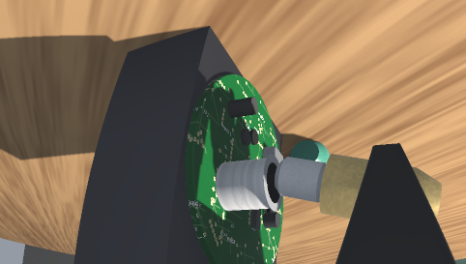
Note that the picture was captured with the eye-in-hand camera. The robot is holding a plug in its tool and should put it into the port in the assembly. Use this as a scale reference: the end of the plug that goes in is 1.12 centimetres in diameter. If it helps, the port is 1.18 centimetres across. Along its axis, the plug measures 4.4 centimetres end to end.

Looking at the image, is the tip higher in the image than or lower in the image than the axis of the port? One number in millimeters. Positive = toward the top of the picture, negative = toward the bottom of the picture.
2.0
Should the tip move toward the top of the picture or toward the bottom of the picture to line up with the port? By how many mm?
2.0 mm down
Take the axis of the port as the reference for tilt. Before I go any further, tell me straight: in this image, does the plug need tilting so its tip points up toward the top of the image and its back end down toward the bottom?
No
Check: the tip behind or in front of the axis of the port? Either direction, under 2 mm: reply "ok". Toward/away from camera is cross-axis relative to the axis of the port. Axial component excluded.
ok
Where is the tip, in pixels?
[279, 175]
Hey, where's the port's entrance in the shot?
[273, 182]
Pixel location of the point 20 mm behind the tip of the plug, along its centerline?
[349, 187]
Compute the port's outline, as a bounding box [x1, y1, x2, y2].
[266, 162, 280, 203]
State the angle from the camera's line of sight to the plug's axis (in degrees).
71
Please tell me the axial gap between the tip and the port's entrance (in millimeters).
2.0
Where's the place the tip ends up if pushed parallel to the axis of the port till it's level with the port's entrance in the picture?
[272, 175]
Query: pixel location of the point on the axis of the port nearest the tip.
[280, 182]
